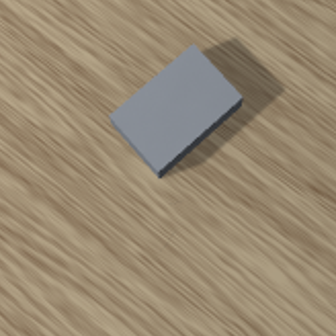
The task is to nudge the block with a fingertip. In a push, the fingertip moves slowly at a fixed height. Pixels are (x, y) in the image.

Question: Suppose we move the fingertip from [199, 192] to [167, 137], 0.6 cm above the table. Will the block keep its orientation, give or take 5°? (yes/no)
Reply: no
